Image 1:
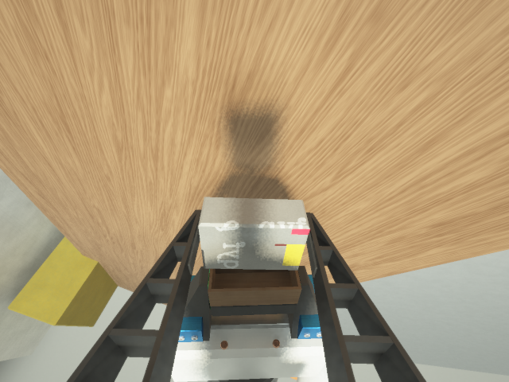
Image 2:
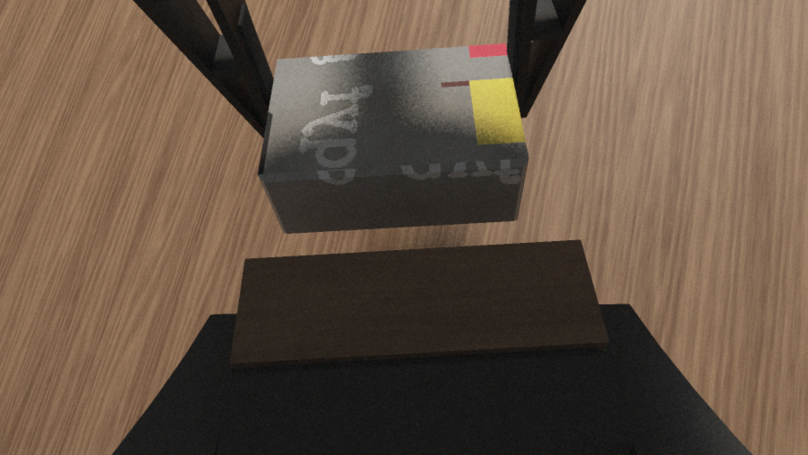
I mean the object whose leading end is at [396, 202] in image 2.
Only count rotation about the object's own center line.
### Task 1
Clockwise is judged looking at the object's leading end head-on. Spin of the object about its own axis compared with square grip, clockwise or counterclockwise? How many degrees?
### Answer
2° clockwise
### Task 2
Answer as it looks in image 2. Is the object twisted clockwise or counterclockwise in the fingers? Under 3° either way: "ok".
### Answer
ok
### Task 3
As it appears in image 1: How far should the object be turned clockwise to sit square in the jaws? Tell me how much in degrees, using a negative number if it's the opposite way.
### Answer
+2
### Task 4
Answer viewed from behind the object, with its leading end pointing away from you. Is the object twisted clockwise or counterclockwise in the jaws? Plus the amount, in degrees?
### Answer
2° counterclockwise
